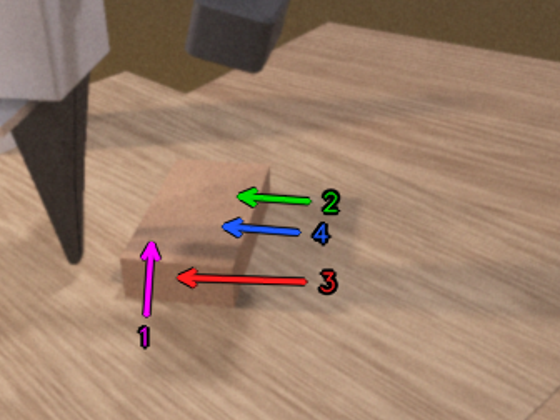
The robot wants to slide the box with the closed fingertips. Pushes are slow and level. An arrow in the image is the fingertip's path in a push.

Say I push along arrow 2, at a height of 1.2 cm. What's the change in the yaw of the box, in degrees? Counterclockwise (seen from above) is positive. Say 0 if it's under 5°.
13
